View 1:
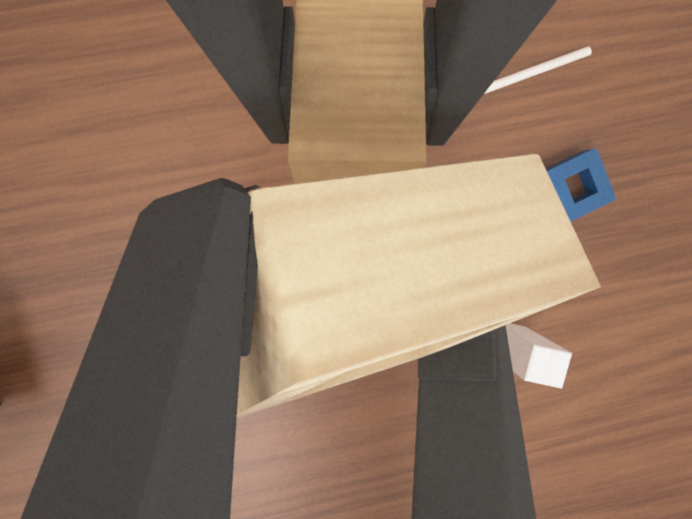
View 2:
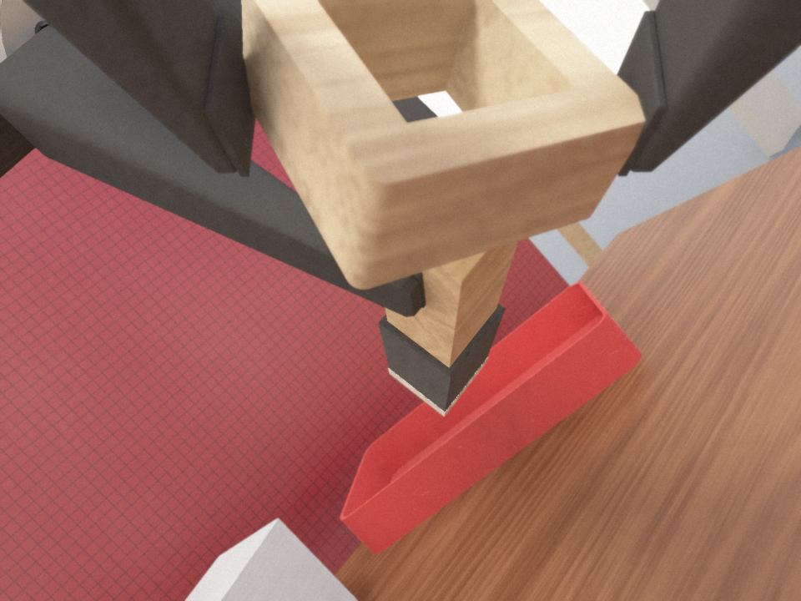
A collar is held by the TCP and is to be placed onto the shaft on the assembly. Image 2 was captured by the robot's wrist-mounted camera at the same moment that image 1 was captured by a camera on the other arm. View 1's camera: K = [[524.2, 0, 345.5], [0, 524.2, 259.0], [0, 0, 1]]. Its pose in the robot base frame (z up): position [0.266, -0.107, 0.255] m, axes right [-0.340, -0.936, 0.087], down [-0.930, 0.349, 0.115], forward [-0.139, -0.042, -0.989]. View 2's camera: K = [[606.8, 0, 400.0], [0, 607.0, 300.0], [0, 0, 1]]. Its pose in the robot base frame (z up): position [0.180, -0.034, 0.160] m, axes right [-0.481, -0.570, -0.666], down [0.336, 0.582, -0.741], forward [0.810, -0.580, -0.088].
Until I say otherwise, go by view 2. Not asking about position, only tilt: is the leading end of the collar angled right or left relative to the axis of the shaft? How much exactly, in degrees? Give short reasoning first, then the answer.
Leading end at (417, 154)
20 mm back along its center line: (443, 52)
If it were straight, that would be at (415, 75)
The difference has a component of 27.7 px right
At about 6.76 px/mm, that's 27.7 / 6.76 = 4.1 mm
Its rear end leans asin(4.1 / 20) = 12° that way, so its leading end points left
=> left, 12 degrees
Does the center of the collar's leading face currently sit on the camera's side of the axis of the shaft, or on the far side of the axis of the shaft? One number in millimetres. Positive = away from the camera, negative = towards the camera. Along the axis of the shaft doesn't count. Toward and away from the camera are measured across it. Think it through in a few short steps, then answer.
View 2: leading end at (417, 154), shaft at (450, 204)
View 1: leading end at (348, 238), shaft at (356, 187)
Let g be the gap along the axis, d the offset away from view 2's camera, and s the offset to the right in view 2
s ≈ -6.3 mm
In view 2 it looks 8.3 mm out along the axis: 0.49 g + 0.87 d + 0.05 s = 8.3
In view 1 it looks 8.5 mm out along the axis: 0.92 g - 0.23 d + 0.31 s = 8.5
Solving: g = 12.1 mm, d = 3.1 mm
=> 3.1
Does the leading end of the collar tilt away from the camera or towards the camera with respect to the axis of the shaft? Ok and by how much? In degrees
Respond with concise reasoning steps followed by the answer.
If it were straight, the collar would be seen about 34° from end-on
It's seen about 50° from end-on
Its rear end leans 50 - 34 = 16° away from the camera, so its leading end points towards the camera
=> towards, 16 degrees
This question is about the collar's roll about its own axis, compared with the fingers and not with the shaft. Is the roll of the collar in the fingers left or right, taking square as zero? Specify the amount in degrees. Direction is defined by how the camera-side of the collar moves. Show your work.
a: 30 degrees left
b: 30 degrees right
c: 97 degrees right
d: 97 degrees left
Across its leading end, its midline runs from (291, 182) to (522, 130)
Square in the fingers, that would run from (282, 132) to (544, 175)
So it's rolled about 30° right
=> b
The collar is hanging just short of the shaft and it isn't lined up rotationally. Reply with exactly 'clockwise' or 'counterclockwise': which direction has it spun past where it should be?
clockwise
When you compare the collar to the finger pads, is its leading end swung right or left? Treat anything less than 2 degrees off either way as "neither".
left
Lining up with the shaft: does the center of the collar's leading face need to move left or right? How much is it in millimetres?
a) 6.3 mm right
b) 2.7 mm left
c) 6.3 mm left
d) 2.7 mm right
a
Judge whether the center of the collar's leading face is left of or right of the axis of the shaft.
left
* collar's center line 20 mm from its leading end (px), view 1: (388, 353)
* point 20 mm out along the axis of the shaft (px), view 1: (355, 293)
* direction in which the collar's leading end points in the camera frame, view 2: [-0.18, 0.57, 0.80]
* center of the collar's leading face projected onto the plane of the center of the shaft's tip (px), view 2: (418, 189)
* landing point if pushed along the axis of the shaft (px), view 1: (349, 172)
